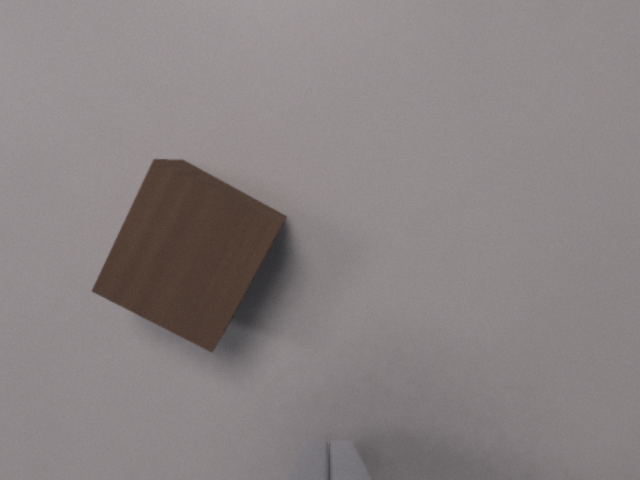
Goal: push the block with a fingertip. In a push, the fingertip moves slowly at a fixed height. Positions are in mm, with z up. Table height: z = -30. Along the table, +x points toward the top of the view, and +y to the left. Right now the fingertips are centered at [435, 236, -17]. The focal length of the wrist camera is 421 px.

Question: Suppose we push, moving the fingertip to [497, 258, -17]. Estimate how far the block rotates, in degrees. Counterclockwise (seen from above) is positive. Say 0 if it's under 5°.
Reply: 30
